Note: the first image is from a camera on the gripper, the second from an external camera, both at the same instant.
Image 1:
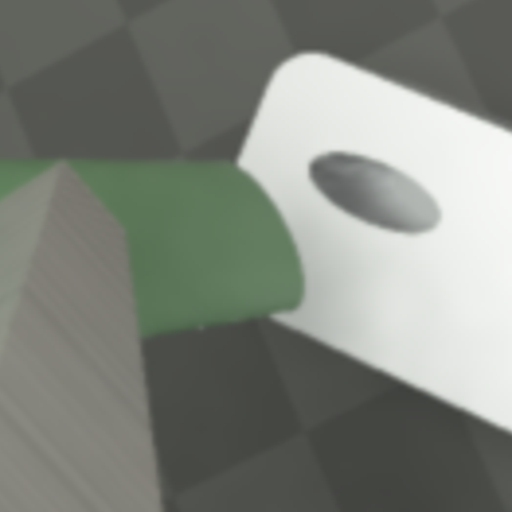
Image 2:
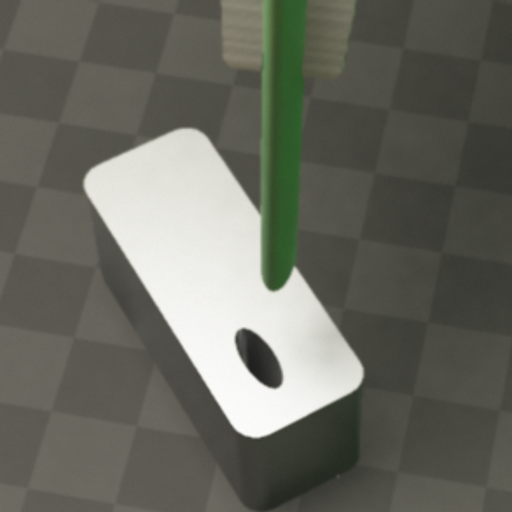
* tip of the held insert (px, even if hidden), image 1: [260, 235]
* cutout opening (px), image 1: [374, 192]
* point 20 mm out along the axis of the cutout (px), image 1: [314, 185]
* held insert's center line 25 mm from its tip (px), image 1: [152, 243]
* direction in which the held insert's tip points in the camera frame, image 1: [0.34, 0.14, 0.93]
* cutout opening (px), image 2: [258, 358]
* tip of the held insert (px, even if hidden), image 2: [278, 260]
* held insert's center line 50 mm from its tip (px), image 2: [283, 79]
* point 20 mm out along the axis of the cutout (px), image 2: [255, 303]
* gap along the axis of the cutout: 30.4 mm
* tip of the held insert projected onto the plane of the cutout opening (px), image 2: [282, 345]
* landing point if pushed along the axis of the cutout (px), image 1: [357, 240]
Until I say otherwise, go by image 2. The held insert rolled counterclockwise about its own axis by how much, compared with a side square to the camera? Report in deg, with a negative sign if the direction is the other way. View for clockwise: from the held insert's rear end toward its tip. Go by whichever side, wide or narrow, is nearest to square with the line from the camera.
-7
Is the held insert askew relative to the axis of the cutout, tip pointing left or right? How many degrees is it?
left, 2°
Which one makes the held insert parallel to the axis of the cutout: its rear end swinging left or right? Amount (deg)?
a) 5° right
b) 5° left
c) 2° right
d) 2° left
d
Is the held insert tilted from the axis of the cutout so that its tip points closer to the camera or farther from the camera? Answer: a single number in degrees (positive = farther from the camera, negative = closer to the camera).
-1
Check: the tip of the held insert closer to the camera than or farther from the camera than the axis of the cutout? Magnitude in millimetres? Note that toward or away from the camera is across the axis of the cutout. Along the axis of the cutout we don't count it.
farther, 2.6 mm
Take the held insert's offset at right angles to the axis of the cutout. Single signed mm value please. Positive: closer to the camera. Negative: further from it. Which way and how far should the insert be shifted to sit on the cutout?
2.6
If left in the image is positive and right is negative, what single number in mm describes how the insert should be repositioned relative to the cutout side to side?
+4.7 mm
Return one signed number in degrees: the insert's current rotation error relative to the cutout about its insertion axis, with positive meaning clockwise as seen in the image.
37
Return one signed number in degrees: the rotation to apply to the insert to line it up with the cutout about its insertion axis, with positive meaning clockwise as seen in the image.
-37
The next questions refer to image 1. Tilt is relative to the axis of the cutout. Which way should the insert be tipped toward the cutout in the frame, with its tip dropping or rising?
dropping
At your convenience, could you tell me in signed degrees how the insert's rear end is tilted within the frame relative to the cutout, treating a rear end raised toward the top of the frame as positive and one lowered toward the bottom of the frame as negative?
-3°
